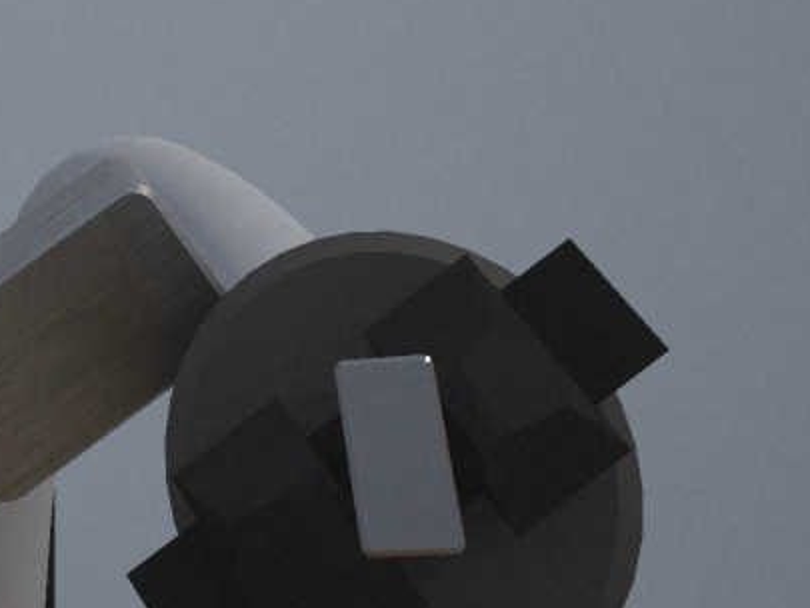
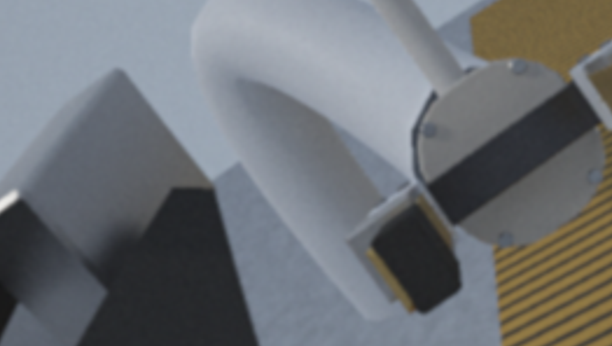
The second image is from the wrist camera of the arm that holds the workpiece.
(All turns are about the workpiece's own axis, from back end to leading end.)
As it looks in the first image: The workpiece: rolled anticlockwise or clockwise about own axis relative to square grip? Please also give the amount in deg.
30.6° clockwise
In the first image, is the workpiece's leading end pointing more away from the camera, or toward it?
Toward
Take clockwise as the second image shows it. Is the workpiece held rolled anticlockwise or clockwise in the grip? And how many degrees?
30.6° anticlockwise
